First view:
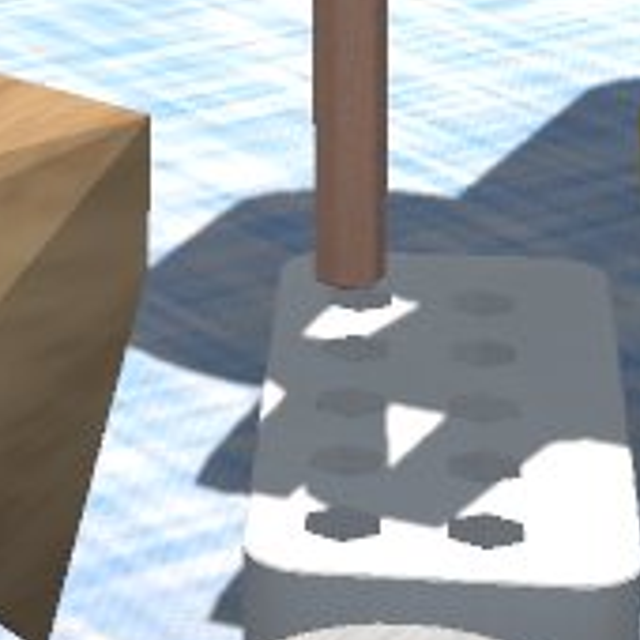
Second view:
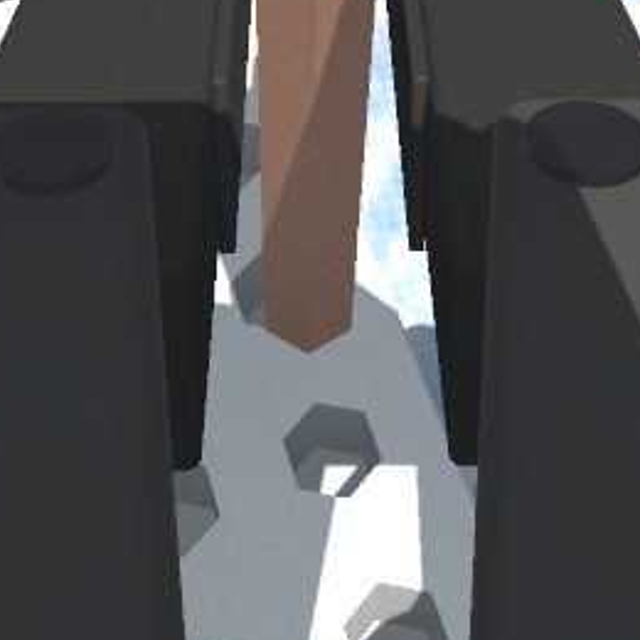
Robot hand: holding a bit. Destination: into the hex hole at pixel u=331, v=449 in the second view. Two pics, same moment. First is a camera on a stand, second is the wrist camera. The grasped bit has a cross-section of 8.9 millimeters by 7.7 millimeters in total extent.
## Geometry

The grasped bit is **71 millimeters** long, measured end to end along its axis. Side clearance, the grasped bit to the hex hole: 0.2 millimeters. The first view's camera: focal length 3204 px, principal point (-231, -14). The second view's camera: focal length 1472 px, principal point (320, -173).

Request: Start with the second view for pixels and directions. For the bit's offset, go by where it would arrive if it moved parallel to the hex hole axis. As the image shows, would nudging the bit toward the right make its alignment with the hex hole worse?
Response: No
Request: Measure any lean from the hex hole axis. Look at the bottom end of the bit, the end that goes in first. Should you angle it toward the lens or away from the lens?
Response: toward
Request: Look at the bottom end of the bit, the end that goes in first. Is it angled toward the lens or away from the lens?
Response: away
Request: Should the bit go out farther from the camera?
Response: No
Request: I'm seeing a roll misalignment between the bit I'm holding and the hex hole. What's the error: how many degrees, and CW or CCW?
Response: 18° CW
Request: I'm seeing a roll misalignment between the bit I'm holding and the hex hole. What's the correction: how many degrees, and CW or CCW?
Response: 18° CCW
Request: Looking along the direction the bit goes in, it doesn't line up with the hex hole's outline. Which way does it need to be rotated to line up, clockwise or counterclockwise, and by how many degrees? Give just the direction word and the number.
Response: counterclockwise 18
